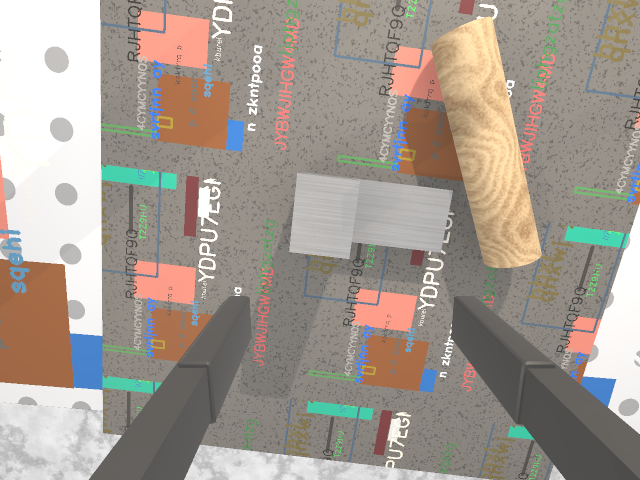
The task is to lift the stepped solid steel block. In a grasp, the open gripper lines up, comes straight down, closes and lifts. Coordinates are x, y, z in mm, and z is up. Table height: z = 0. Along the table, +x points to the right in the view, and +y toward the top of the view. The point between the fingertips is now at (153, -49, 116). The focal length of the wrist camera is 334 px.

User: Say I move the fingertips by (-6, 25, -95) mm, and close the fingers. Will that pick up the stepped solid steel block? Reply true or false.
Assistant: true
